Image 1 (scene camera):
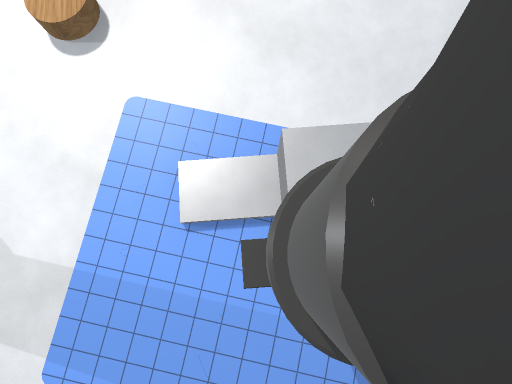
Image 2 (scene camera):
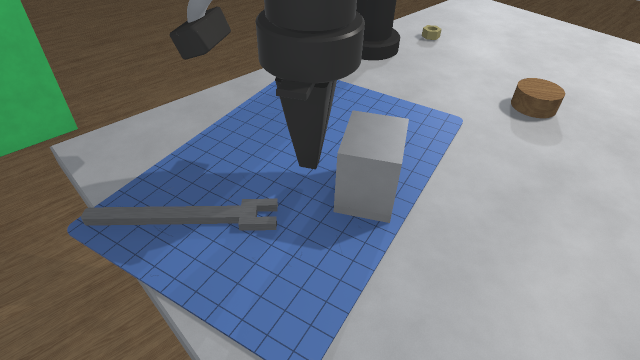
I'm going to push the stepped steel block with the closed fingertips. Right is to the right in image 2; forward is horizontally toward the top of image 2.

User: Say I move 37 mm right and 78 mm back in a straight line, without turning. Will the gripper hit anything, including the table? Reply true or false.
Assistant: true
